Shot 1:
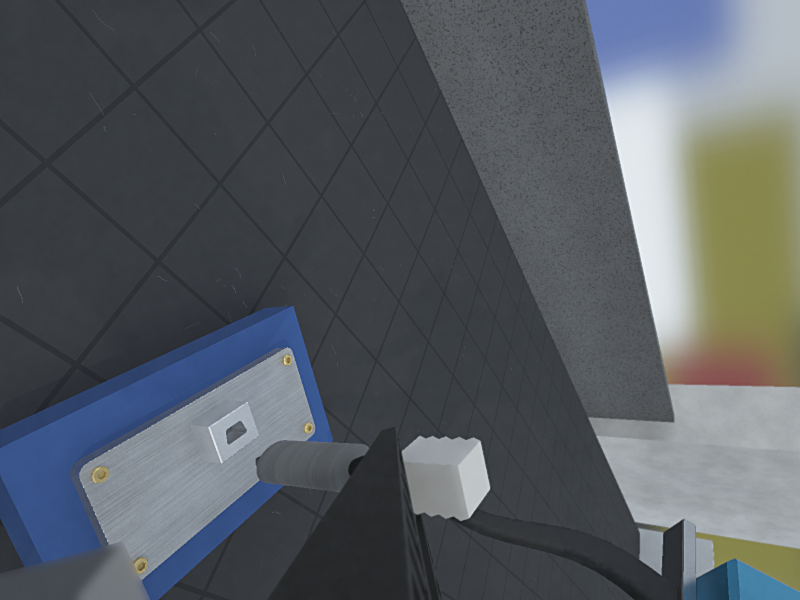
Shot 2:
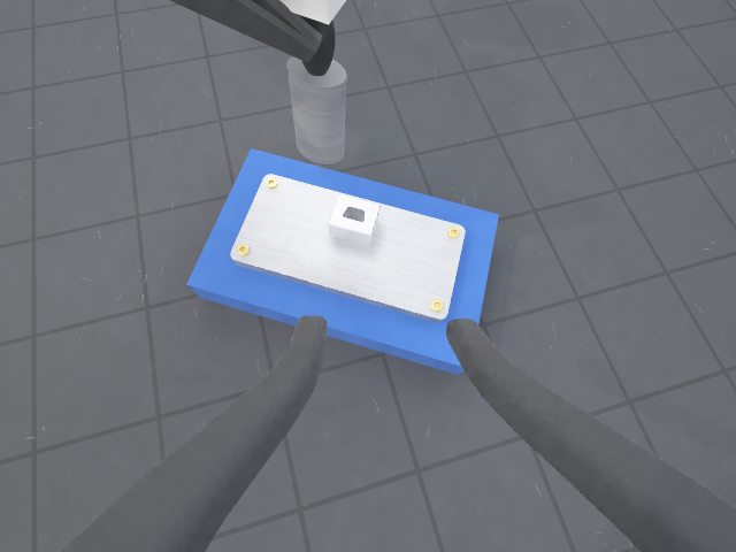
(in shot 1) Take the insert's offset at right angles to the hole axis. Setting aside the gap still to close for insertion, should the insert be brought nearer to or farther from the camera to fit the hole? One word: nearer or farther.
farther

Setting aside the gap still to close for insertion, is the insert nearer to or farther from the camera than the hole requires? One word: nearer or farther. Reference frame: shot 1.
nearer

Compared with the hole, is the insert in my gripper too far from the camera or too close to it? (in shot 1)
It's too close to the camera.

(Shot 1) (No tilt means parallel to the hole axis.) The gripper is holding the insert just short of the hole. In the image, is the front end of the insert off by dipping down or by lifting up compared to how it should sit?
down

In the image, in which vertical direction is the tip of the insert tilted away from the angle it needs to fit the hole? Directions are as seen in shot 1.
Down

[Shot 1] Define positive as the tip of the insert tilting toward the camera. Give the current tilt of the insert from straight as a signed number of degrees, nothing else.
-2

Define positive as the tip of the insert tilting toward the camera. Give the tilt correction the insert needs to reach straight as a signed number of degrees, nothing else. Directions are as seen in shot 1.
2

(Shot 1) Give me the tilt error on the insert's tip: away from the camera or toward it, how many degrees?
Away from the camera, 2°

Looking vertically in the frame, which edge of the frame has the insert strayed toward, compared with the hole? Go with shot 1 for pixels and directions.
The bottom edge

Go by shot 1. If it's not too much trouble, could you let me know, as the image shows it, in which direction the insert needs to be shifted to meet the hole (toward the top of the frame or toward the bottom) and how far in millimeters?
Toward the top of the frame, 8.5 mm

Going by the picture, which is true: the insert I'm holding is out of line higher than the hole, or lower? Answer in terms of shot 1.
lower

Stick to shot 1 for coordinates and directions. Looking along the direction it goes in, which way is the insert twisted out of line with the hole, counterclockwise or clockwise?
It's twisted 7° clockwise out of line.

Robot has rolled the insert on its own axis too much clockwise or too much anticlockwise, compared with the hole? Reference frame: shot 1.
clockwise

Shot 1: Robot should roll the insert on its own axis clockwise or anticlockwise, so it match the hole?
anticlockwise
